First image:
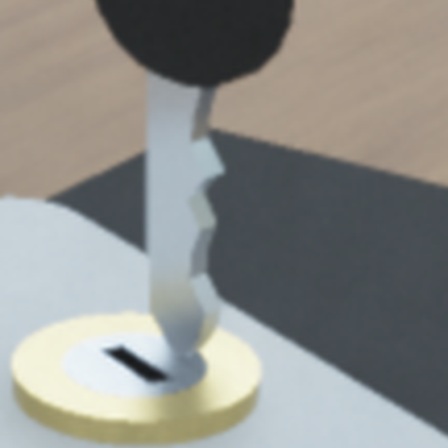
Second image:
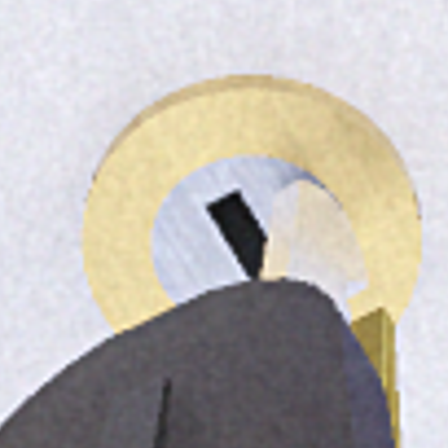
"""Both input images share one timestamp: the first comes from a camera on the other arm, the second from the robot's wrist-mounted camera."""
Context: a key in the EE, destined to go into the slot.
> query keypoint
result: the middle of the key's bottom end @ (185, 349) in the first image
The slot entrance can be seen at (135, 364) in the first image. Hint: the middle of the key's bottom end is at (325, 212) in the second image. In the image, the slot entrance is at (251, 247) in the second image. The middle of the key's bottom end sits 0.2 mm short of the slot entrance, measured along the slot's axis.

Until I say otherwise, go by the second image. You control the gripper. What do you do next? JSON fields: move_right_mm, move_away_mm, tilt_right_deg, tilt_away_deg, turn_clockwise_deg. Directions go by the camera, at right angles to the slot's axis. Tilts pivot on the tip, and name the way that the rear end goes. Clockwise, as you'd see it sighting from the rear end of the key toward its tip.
{"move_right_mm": -5.2, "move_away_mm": 3.1, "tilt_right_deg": 3, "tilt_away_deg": -1, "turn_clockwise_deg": 8}
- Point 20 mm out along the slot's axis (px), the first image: (143, 175)
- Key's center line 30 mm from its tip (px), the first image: (185, 64)
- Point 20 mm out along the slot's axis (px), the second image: (242, 385)
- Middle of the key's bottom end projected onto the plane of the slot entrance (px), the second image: (325, 211)
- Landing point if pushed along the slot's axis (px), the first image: (185, 351)
